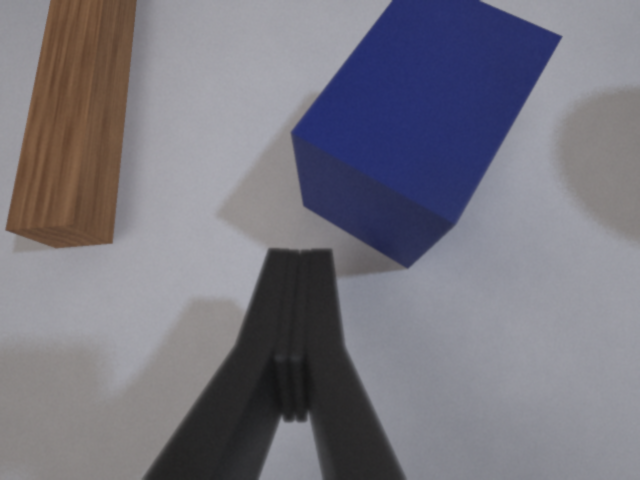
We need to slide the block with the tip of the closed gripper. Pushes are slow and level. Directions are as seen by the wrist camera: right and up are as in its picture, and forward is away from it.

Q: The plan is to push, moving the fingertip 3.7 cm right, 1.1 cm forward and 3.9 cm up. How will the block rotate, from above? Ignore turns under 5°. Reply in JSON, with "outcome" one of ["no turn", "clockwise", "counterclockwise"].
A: {"outcome": "counterclockwise"}

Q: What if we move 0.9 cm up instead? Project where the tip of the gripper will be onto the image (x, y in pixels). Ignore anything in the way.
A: (301, 247)

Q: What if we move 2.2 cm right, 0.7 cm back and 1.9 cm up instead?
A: (395, 204)

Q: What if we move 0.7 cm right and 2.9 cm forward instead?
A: (326, 271)
